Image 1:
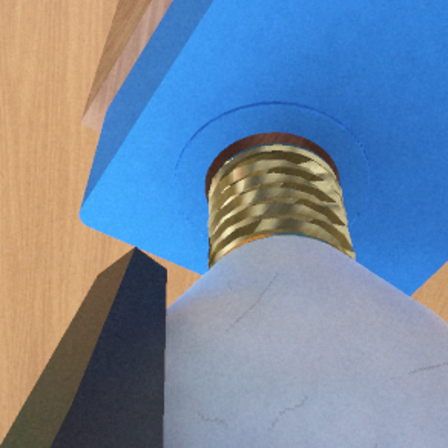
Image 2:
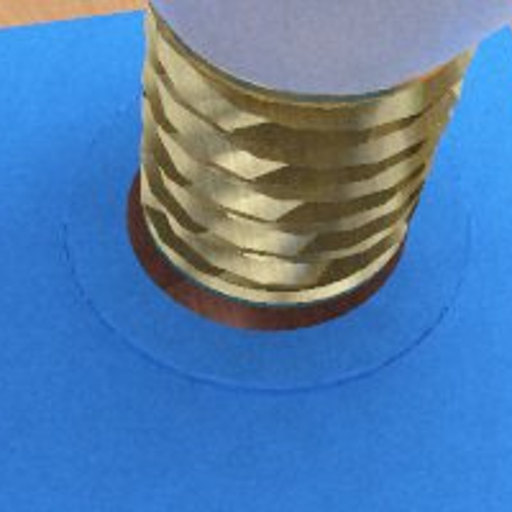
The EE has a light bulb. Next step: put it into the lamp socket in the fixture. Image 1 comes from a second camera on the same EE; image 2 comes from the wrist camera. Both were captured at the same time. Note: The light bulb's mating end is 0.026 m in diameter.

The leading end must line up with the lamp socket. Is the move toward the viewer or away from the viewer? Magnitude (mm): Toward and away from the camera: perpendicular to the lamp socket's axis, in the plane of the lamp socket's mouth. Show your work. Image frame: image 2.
Image 2: leading end at [274, 202], lamp socket at [266, 213]
Image 1: leading end at [274, 192], lamp socket at [272, 187]
Let g be the gap along the axis, d the offset away from image 2's camera, and s the offset to the right in image 2
s ≈ 0.5 mm
In image 2 it looks 1.1 mm out along the axis: 0.65 g + 0.76 d = 1.1
In image 1 it looks 0.4 mm across the axis (right is positive): -0.83 d - 0.55 s = 0.4
Solving: g = 2.6 mm, d = -0.8 mm
Final answer: 0.8 mm away
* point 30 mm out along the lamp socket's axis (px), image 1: [281, 304]
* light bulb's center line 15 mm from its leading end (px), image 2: [298, 76]
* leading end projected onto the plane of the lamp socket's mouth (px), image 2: [270, 221]
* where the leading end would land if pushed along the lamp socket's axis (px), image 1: [273, 183]
